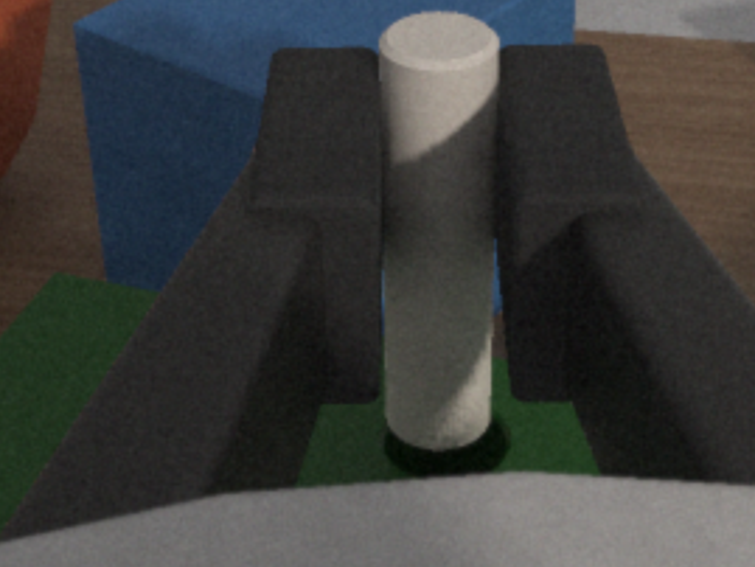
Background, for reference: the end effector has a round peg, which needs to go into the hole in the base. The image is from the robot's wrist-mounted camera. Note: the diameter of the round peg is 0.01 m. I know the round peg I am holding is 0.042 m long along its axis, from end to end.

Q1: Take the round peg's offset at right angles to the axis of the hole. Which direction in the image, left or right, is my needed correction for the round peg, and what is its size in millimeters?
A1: Right, 0.7 mm

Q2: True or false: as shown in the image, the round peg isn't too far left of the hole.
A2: False
